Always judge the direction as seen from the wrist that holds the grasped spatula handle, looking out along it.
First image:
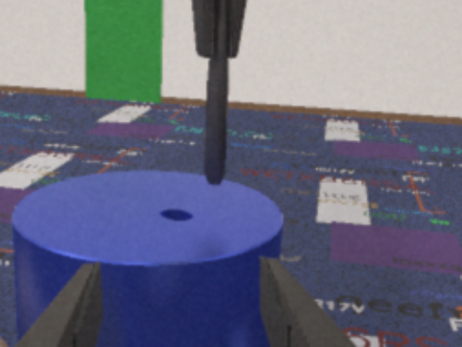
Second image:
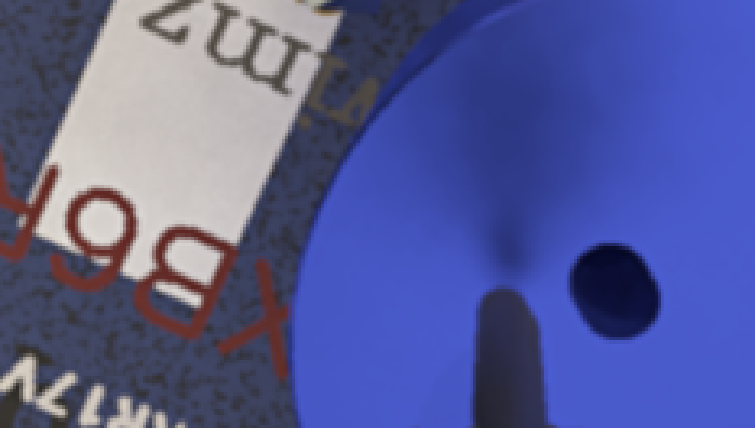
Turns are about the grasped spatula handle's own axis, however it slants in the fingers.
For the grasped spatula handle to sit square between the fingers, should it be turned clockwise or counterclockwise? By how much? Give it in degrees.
28 deg clockwise
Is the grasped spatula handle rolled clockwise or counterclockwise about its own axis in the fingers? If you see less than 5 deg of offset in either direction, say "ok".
Counterclockwise
